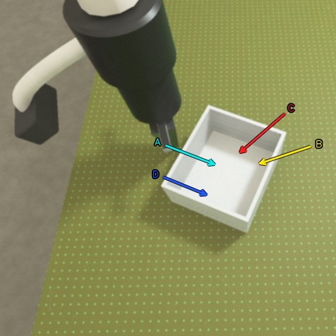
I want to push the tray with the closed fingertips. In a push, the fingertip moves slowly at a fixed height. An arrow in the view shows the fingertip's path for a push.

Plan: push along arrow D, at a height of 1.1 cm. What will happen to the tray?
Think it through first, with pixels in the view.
The push goes from (163, 177) to (205, 194).
In the view, it goes mostly right.
The center of mass is at (227, 170).
The push's line passes below the center of mass.
Pushing right, below the center of mass, turns it counterclockwise.
Answer: It slides, and turns counterclockwise by about 30° (seen from above).
